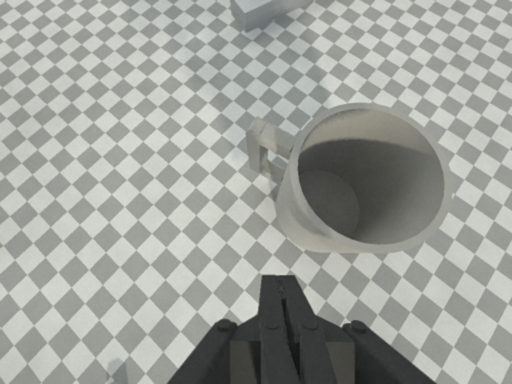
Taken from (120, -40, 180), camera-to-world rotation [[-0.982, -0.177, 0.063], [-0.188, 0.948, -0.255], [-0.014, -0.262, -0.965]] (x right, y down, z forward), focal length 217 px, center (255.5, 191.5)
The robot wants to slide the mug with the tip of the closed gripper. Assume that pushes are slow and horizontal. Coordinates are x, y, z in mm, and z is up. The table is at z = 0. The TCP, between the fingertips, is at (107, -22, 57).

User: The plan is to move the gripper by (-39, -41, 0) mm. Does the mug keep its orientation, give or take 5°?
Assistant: No

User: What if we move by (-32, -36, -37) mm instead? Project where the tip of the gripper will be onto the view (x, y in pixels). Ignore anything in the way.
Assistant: (325, 237)

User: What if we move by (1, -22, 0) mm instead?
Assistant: (283, 248)
